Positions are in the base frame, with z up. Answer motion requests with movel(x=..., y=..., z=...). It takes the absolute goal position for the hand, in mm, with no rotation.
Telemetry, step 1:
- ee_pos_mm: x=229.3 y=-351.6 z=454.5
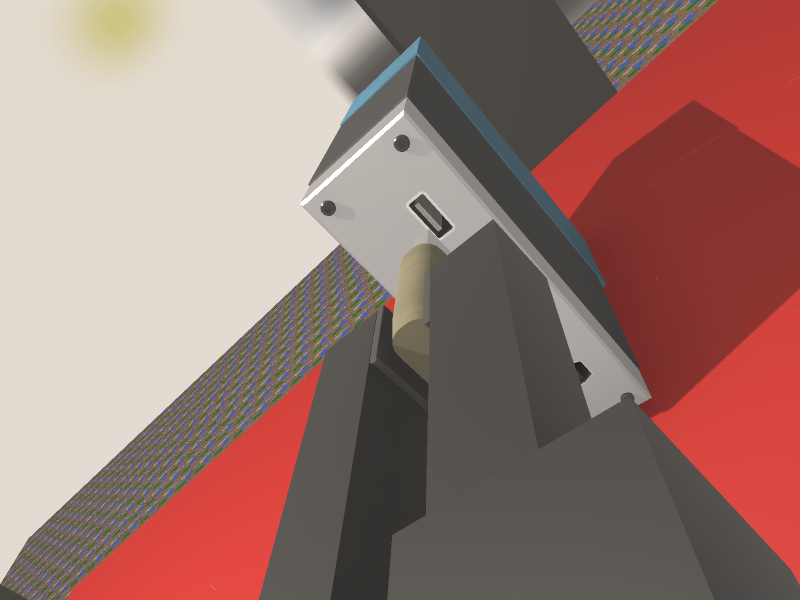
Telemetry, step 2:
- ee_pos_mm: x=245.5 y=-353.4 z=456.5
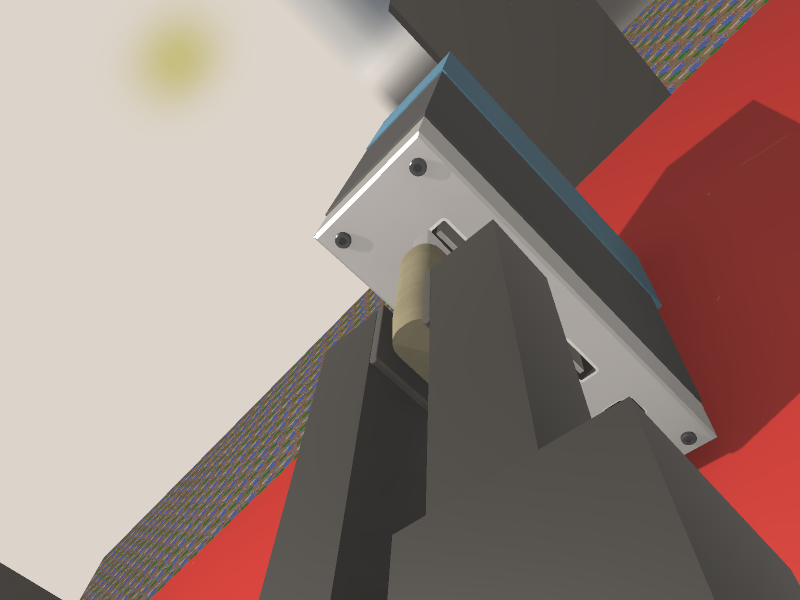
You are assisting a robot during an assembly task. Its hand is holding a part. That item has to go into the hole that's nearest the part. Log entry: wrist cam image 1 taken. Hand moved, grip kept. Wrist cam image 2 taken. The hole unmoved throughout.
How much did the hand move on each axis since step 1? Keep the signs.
x=16.2 y=-1.8 z=2.0

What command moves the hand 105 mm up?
movel(x=245.5, y=-353.4, z=561.5)
